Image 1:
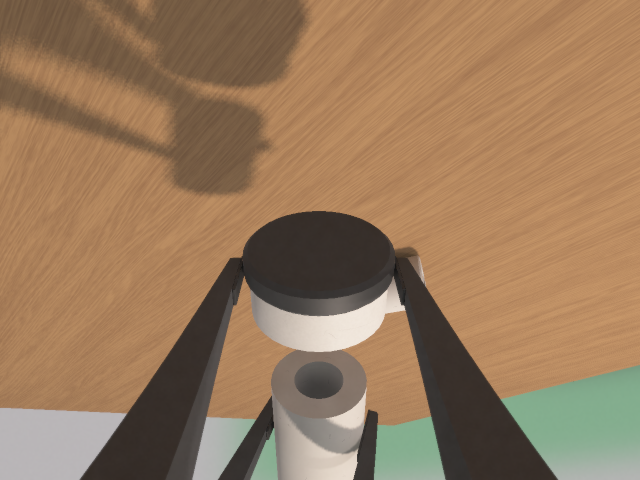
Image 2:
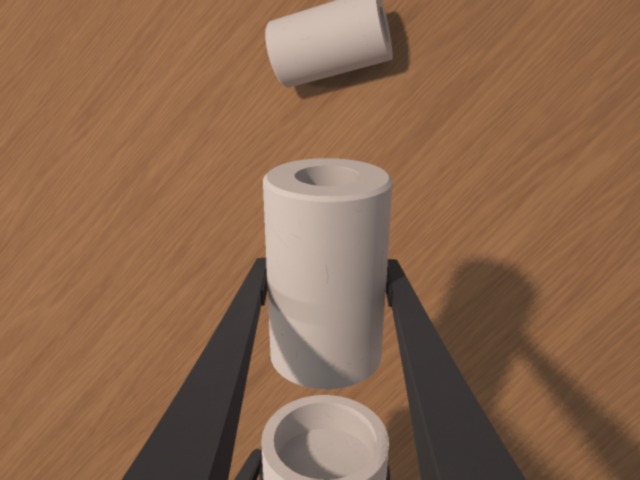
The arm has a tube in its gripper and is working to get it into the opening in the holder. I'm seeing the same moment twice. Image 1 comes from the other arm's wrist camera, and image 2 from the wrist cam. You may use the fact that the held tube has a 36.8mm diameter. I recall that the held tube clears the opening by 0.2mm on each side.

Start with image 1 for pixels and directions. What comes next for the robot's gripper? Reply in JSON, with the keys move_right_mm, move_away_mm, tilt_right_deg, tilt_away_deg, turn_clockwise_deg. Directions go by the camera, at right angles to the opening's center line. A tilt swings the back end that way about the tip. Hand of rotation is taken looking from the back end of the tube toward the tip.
{"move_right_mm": 0.0, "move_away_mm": -0.1, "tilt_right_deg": 0, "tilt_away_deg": 0, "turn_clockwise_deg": 0}
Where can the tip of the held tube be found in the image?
(318, 379)
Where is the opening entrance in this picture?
(318, 304)
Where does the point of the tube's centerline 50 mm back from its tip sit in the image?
(318, 459)
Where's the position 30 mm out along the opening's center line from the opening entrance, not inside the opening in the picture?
(318, 365)
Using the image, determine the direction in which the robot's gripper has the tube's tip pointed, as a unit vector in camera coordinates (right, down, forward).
[0.00, -0.83, -0.56]
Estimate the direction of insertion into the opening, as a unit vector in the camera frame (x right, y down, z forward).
[0.00, -0.83, -0.56]
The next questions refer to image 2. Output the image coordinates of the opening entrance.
(325, 437)
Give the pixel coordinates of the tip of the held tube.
(325, 352)
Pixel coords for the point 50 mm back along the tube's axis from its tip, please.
(327, 213)
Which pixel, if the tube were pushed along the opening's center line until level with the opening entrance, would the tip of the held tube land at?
(325, 437)
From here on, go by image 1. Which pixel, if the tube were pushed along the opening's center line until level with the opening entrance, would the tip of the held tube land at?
(318, 303)
